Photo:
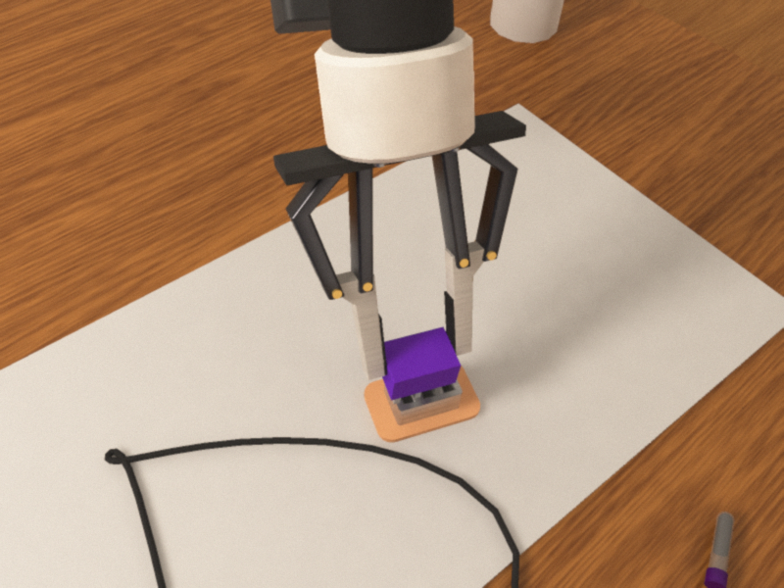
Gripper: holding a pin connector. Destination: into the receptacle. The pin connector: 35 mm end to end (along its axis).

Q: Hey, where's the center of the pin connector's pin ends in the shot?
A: (412, 385)
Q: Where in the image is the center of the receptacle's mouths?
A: (423, 383)
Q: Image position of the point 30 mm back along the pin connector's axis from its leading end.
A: (418, 358)
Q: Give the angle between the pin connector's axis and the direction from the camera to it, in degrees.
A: 29 degrees
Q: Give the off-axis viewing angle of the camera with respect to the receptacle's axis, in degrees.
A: 32 degrees
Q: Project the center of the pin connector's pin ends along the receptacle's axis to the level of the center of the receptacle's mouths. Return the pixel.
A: (412, 386)
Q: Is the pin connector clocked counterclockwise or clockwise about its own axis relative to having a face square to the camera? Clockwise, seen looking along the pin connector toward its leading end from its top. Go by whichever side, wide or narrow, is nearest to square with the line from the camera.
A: Counterclockwise
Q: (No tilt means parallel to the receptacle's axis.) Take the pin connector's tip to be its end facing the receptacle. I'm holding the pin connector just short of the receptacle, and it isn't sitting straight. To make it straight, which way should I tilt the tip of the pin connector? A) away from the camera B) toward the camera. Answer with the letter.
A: B
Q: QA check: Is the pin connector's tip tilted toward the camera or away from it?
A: The tip is tilted 3° away from the camera.
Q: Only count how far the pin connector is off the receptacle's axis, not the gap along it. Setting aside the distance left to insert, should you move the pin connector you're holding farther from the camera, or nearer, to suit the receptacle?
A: Farther
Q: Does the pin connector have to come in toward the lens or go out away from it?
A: out
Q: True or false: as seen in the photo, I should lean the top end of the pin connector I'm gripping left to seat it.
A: True
